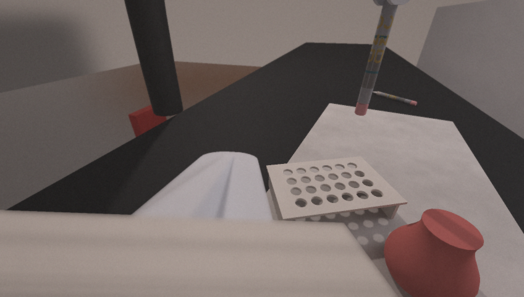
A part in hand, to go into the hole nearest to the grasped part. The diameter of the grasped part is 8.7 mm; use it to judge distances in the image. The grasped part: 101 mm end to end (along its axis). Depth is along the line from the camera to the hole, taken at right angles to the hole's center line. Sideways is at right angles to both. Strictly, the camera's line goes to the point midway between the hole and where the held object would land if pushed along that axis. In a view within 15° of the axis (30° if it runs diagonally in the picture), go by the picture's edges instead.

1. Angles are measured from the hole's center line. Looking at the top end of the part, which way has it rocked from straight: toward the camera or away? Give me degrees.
Away from the camera, 3°
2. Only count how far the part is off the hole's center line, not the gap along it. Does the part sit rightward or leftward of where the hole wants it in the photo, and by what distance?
Leftward, 1.8 mm
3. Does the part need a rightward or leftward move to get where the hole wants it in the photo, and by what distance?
Rightward, 1.8 mm
